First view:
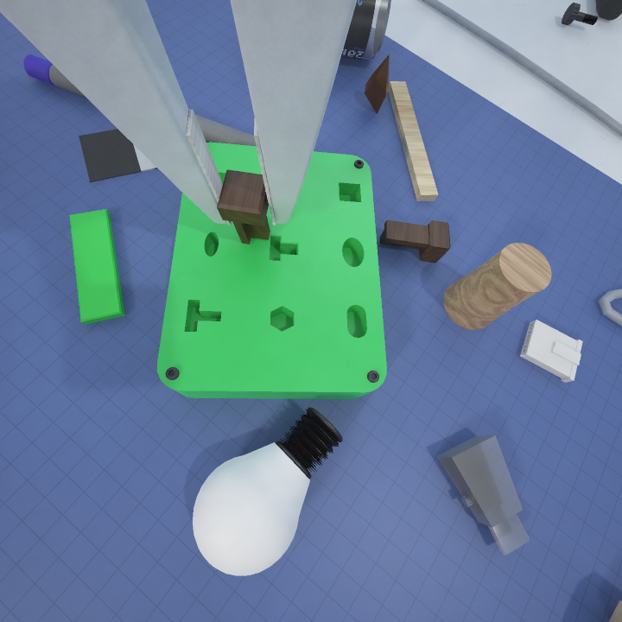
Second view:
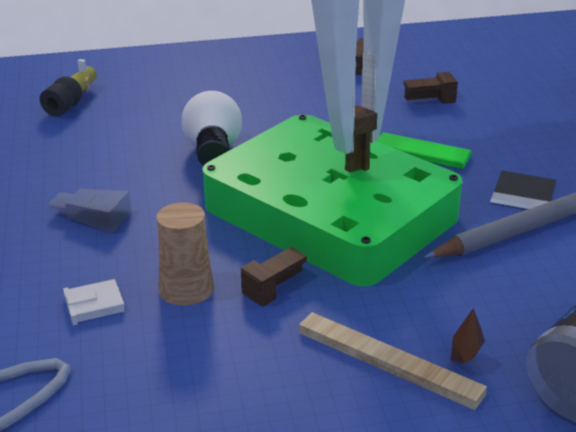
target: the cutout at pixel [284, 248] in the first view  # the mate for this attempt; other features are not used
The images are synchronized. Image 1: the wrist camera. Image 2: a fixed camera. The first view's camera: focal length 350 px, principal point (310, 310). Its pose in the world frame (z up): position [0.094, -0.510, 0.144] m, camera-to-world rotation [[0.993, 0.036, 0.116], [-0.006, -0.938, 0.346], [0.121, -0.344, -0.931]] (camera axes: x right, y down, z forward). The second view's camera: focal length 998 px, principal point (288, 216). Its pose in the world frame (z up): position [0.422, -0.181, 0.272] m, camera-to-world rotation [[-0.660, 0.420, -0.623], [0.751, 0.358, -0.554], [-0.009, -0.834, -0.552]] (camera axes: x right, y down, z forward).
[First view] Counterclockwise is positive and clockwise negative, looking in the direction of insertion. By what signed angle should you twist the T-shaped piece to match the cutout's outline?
+10°
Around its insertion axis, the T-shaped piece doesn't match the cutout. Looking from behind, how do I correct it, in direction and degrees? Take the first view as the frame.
Counter-clockwise by 10°
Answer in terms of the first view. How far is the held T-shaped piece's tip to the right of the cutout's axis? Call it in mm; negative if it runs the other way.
-10.7
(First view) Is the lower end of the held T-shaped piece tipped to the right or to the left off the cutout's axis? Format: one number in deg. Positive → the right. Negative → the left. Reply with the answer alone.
7
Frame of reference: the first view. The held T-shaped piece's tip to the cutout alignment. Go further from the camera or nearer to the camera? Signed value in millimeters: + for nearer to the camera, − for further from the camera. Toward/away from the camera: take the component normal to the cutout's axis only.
5.0
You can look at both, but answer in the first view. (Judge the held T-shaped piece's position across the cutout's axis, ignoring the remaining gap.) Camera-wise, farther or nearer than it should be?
Farther
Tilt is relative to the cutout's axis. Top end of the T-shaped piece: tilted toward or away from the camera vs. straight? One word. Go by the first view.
toward
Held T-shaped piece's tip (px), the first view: (257, 234)
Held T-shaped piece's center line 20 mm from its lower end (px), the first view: (248, 206)
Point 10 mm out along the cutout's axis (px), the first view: (285, 234)
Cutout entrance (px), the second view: (333, 176)
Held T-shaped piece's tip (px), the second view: (355, 169)
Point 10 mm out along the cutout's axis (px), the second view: (333, 158)
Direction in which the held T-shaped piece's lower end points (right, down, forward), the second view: [0.00, 0.91, 0.42]
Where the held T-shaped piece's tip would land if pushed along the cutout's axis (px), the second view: (355, 171)
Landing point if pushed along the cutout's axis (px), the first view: (257, 235)
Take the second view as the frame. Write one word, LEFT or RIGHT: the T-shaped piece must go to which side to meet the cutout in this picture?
LEFT
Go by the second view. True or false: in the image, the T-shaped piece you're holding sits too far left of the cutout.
False
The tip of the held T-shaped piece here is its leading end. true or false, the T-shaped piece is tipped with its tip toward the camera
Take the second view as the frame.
true
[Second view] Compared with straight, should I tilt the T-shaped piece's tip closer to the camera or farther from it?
Farther from the camera.
